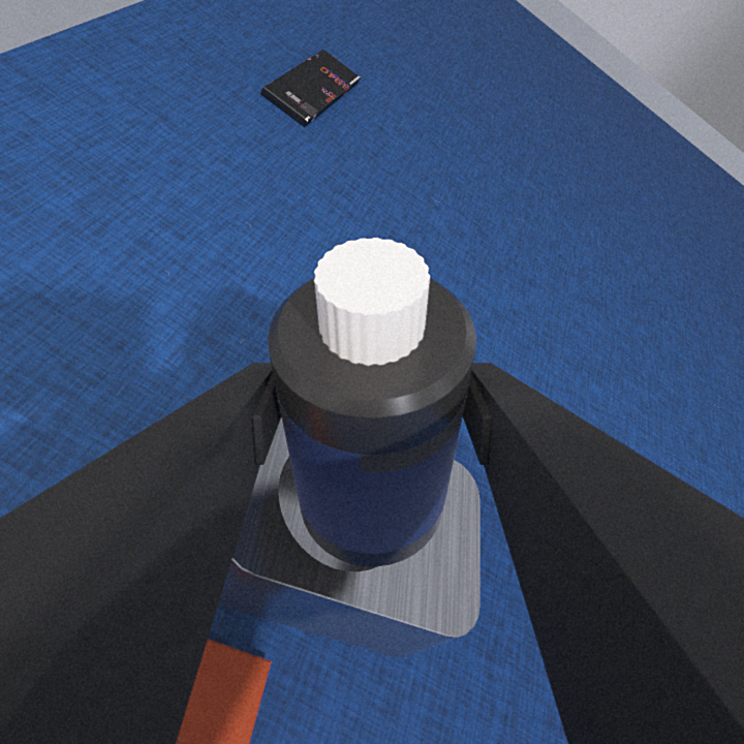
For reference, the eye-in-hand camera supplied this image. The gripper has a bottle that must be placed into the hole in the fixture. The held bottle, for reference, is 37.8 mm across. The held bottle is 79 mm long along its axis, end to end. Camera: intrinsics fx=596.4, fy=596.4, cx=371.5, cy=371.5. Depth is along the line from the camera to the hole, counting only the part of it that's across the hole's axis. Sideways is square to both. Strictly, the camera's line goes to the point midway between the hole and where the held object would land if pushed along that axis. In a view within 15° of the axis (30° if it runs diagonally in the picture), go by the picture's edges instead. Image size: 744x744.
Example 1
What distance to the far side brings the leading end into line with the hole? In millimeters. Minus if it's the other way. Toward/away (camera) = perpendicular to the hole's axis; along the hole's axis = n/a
+3.3
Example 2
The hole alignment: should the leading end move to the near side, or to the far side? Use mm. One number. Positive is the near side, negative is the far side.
-3.3
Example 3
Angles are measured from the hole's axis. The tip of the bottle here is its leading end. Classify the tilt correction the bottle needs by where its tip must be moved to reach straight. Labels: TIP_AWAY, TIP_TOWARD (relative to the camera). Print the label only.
TIP_TOWARD
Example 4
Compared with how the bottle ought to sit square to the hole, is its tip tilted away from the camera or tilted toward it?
Away from the camera
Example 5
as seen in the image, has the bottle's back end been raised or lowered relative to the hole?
it's been raised.
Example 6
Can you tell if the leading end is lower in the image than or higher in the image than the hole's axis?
lower
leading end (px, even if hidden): [372, 500]
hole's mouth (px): [345, 499]
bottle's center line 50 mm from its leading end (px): [372, 382]
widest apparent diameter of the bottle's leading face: 127 px
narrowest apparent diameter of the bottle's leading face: 115 px
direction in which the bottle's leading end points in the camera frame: [0.00, 0.64, 0.77]
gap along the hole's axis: 13.8 mm
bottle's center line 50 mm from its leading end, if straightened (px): [488, 408]
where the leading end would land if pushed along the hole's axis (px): [348, 518]
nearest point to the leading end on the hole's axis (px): [368, 480]
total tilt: 29°
